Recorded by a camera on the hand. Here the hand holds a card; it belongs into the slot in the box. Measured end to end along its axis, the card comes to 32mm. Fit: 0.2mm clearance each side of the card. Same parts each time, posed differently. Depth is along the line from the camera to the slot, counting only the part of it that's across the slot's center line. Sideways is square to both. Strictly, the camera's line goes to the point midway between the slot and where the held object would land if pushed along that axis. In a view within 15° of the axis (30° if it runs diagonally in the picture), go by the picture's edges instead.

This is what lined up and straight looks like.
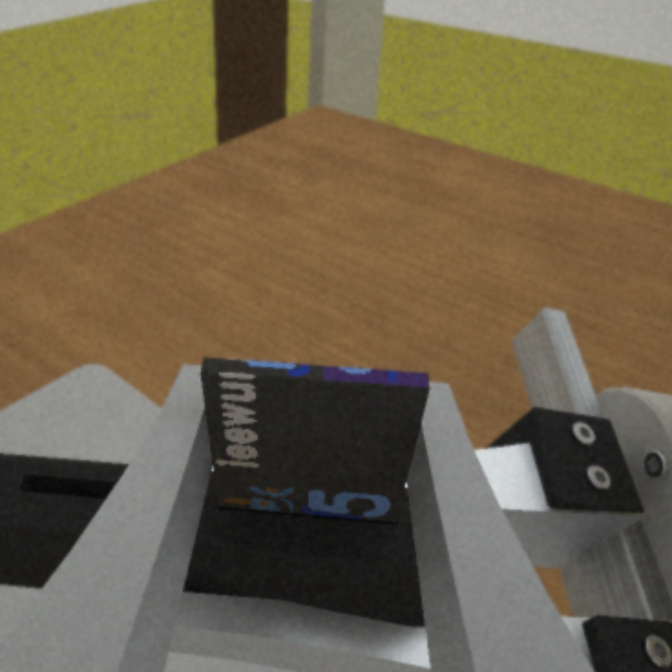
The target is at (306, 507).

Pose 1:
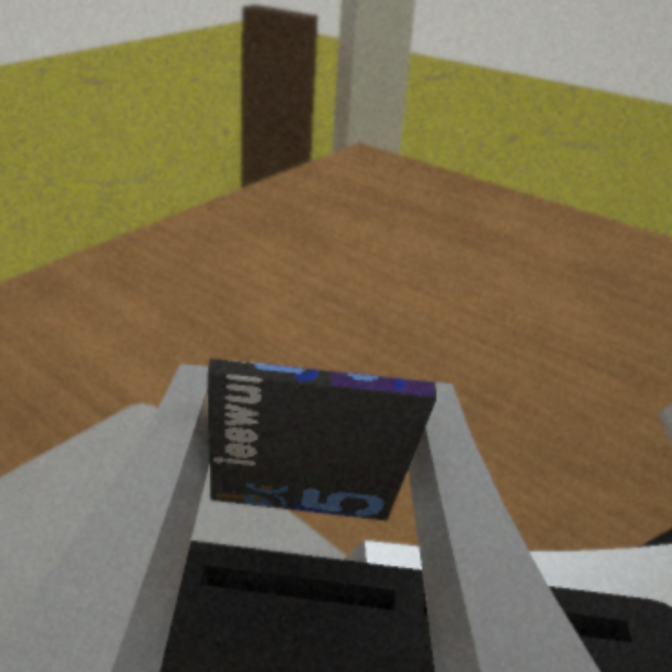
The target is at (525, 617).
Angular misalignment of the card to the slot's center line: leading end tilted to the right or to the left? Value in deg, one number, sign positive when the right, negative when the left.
-4
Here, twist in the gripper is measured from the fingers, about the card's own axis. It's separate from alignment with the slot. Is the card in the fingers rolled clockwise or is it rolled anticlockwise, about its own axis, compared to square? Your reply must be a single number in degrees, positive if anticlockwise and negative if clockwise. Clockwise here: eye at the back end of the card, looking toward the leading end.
0
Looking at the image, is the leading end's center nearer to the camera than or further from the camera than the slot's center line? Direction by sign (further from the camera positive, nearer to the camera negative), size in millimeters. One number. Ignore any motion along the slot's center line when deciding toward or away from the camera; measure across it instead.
3.0
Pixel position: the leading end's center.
(298, 503)
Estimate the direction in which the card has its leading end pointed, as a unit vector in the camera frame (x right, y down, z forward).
[-0.03, 0.68, 0.73]
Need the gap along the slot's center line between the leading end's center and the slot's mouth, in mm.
0.9

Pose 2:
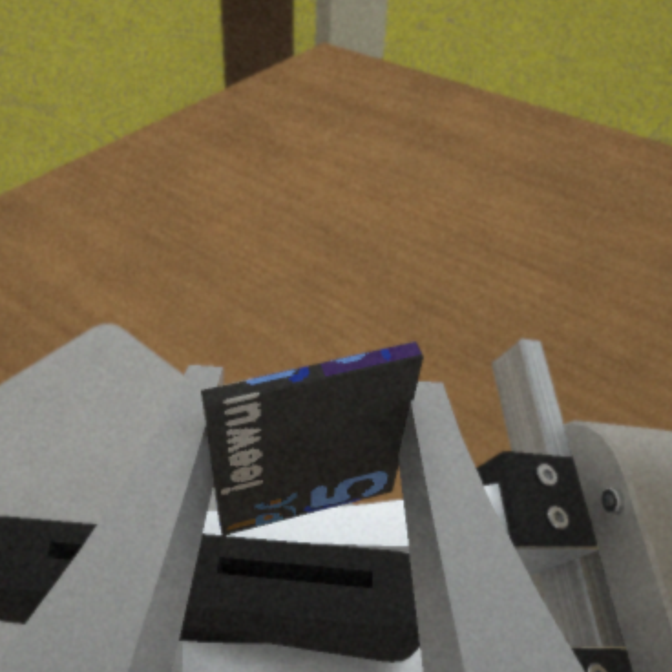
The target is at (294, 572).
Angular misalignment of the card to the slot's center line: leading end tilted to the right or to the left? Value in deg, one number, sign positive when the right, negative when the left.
-1
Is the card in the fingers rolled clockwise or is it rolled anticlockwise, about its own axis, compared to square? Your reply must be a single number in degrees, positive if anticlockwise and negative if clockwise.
20
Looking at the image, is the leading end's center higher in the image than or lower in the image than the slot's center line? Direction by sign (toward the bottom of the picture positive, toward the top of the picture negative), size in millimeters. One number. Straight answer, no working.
-2.6
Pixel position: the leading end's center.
(306, 507)
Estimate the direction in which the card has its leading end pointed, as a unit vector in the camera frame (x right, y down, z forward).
[0.03, 0.71, 0.70]
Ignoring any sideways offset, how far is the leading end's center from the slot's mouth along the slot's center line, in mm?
Can't tell exactly when looking along the axis: roughly 18 to 31 mm. A side view would help.

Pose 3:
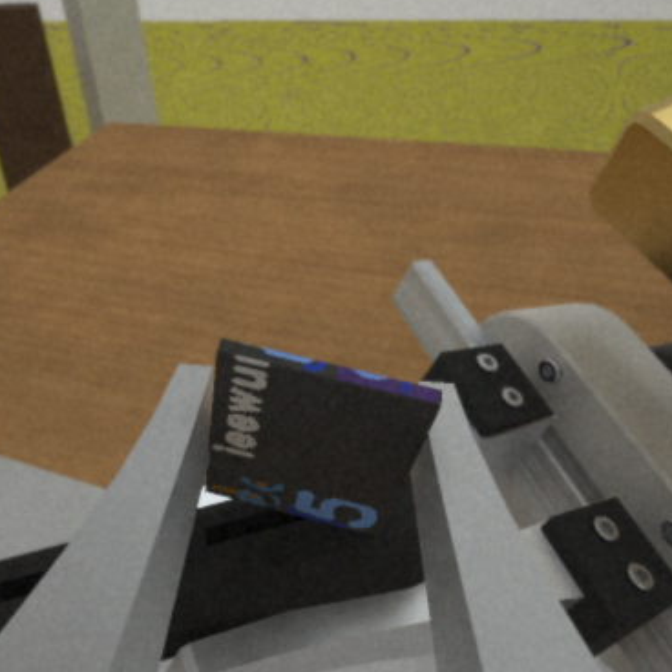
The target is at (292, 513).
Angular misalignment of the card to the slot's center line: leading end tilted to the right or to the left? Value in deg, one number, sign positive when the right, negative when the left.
-6
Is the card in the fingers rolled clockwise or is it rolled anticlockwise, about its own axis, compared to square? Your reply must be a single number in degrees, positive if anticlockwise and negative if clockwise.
-7
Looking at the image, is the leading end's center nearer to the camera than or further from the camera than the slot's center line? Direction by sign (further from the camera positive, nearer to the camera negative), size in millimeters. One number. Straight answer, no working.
0.0
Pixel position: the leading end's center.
(292, 507)
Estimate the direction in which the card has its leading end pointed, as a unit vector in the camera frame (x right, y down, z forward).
[-0.08, 0.71, 0.70]
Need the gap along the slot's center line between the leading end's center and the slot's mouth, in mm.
1.7

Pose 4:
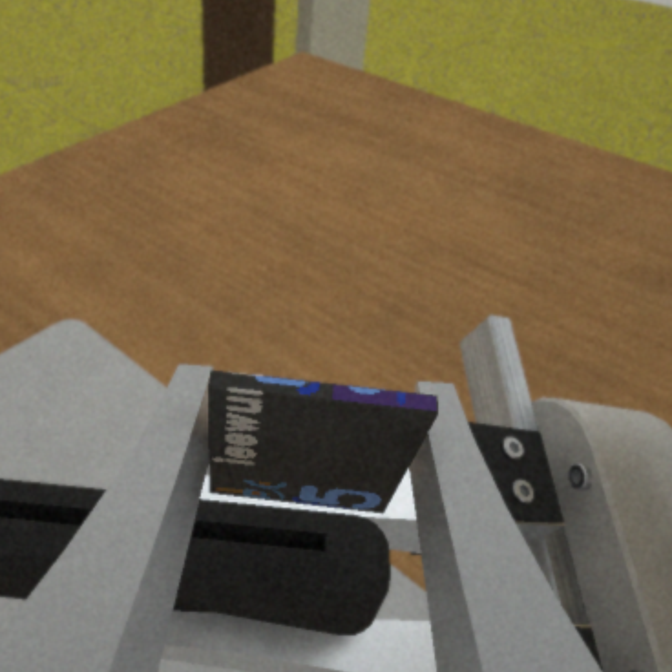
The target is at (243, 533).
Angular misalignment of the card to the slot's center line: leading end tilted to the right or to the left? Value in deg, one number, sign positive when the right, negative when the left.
-3
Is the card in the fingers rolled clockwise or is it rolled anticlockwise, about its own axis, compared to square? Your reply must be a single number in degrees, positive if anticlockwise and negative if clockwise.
0
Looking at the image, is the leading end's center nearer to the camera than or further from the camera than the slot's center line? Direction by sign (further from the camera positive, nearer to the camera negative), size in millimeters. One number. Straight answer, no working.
2.1
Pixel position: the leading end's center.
(296, 496)
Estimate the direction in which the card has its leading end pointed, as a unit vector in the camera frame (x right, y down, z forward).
[-0.04, 0.62, 0.78]
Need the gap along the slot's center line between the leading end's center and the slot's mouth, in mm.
10.3

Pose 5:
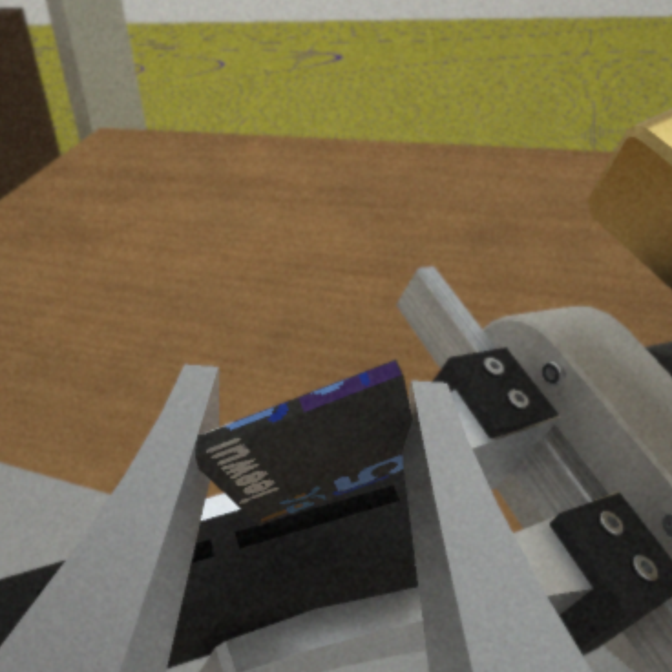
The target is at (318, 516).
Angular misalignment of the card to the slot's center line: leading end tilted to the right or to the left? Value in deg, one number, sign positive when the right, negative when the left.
10
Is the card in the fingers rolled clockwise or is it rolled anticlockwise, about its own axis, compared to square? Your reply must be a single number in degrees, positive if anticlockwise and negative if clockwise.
22
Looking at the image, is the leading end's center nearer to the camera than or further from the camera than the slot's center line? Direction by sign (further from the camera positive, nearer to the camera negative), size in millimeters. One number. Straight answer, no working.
1.3
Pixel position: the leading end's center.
(337, 488)
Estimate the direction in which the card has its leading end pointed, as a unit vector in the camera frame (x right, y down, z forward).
[0.24, 0.54, 0.81]
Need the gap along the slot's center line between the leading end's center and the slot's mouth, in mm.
6.6

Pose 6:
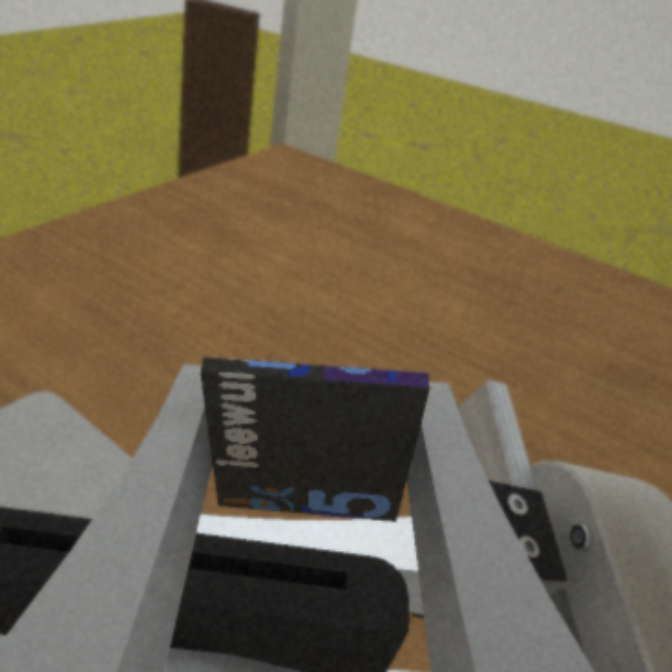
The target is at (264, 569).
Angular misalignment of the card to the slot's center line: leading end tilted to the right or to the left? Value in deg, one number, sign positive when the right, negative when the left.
5
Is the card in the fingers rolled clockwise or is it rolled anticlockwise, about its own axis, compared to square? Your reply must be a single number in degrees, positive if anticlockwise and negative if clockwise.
0
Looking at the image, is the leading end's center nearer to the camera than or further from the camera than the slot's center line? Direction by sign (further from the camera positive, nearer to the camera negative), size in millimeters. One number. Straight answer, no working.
3.0
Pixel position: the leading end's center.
(306, 507)
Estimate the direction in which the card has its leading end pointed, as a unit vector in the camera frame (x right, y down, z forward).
[0.03, 0.71, 0.70]
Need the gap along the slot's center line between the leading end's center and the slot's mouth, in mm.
15.7

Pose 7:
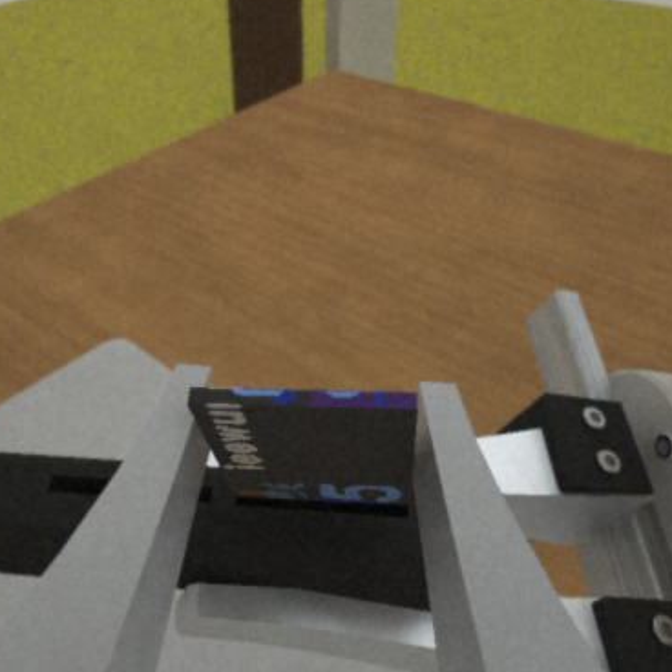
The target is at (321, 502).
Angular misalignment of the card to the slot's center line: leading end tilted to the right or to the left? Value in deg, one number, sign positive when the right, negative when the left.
4
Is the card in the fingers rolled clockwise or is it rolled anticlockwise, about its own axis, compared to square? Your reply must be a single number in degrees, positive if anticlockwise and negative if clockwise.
0
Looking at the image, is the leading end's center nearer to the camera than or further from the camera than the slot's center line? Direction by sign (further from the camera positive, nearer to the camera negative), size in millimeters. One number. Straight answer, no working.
0.0
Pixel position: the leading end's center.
(321, 493)
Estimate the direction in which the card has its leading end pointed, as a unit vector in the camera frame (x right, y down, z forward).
[0.14, 0.59, 0.79]
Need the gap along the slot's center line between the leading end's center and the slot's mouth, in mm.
3.3
